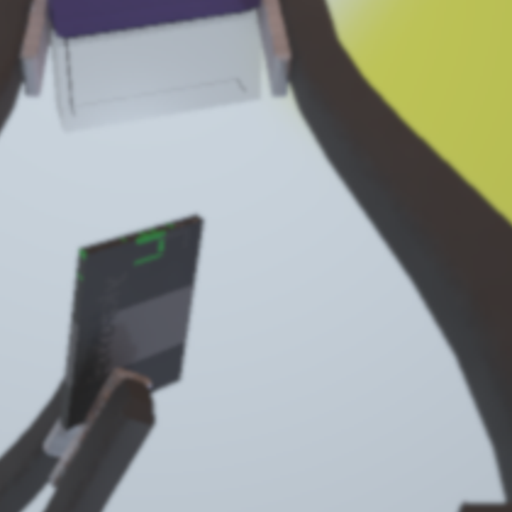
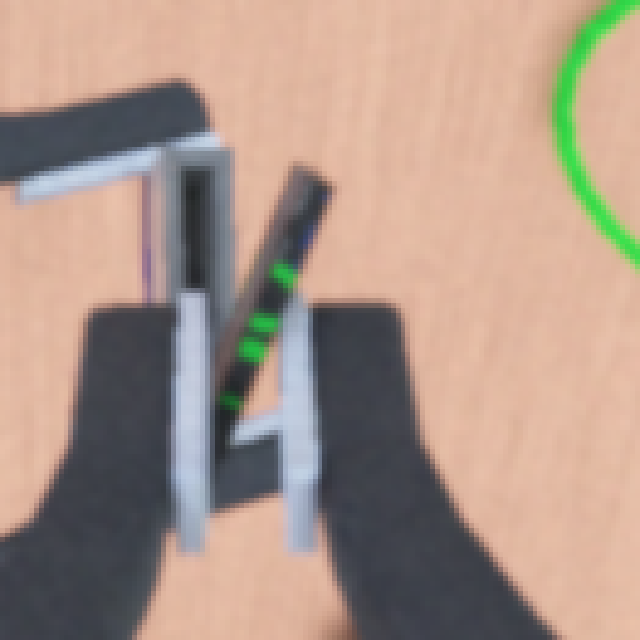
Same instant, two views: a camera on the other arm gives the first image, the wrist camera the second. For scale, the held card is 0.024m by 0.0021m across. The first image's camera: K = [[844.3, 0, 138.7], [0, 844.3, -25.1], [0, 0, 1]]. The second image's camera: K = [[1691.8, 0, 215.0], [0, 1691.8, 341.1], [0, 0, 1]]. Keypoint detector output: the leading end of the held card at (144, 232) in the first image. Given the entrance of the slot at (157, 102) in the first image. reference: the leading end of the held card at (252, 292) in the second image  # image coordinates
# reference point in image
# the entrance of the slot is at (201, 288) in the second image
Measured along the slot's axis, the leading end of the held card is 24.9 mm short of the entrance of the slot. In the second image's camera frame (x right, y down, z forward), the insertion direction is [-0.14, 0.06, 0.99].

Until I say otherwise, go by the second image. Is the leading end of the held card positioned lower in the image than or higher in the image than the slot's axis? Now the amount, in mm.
2.6 mm lower
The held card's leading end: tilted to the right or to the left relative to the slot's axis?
right
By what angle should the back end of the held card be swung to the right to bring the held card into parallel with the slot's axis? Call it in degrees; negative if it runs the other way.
9
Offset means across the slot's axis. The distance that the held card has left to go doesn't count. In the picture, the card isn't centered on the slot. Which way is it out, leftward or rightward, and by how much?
Rightward, 1.2 mm
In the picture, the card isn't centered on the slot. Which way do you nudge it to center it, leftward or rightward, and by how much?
Leftward, 1.2 mm
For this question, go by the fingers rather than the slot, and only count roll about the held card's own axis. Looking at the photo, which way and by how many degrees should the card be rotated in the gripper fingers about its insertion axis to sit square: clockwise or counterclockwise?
counterclockwise, 23°
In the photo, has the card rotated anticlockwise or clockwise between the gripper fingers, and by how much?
It has rotated 23° clockwise between the fingers.
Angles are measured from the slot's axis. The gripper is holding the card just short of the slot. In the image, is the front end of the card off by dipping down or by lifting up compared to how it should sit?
up
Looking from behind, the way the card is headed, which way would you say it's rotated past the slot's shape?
Clockwise.
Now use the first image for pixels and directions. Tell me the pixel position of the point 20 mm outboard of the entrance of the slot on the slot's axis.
(161, 209)
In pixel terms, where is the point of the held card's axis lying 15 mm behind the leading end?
(134, 314)
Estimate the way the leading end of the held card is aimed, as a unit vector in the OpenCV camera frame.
[0.11, -0.97, -0.23]
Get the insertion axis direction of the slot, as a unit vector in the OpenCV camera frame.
[-0.04, -0.91, -0.42]
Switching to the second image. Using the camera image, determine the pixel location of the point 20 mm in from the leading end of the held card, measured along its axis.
(254, 321)
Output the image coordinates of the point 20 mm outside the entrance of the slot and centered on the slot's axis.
(231, 268)
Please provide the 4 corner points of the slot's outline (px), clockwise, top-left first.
(181, 164), (216, 164), (221, 412), (186, 413)
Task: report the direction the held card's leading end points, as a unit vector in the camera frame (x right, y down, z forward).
[0.01, -0.14, 0.99]
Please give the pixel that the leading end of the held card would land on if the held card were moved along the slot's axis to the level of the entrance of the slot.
(212, 313)
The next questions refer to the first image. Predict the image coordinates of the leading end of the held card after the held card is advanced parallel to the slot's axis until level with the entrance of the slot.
(139, 101)
